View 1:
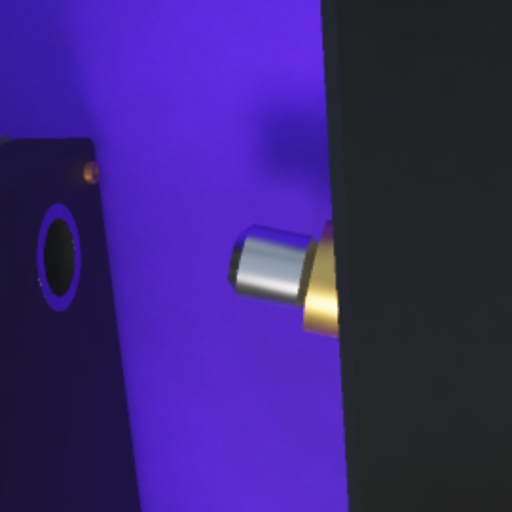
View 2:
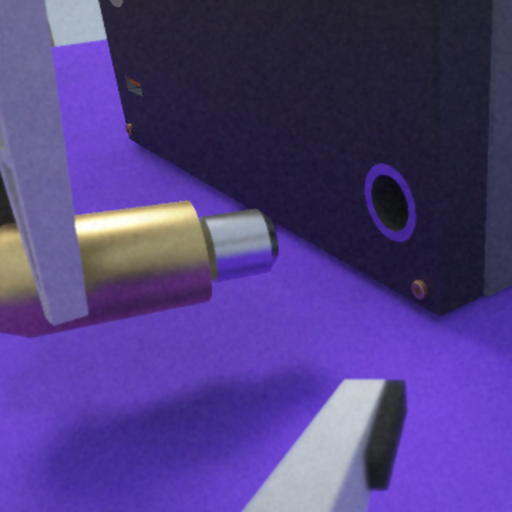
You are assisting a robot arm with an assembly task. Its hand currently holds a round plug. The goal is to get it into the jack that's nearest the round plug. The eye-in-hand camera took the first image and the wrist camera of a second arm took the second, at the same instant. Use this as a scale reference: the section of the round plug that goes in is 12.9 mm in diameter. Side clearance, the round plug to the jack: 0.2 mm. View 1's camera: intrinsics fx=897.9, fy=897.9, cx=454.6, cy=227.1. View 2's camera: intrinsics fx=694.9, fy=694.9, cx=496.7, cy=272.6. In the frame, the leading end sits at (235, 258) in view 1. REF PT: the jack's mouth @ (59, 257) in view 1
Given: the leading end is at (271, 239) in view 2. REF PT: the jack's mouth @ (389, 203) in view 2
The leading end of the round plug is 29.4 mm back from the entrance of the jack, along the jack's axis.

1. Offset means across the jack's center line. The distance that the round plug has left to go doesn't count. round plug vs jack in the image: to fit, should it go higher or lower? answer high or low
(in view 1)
high
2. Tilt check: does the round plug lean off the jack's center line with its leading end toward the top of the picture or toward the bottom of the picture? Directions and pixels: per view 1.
up
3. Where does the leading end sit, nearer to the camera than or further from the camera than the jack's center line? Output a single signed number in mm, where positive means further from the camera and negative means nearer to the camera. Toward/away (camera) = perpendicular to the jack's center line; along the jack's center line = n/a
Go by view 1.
0.1
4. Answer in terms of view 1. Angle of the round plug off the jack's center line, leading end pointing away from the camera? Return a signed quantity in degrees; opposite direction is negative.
-1
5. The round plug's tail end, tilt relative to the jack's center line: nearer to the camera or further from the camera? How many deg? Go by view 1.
1 degree further
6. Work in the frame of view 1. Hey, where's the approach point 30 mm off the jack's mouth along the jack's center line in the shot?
(238, 253)
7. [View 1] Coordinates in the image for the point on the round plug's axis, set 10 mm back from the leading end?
(293, 270)
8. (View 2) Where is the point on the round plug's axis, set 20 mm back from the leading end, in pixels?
(163, 257)
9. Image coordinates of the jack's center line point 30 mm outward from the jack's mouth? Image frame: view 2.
(271, 242)
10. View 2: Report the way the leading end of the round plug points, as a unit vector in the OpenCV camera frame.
[0.83, -0.19, 0.52]
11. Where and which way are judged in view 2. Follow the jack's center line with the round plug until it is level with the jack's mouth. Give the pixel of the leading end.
(387, 201)
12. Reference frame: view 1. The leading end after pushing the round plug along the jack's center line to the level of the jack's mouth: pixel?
(60, 262)
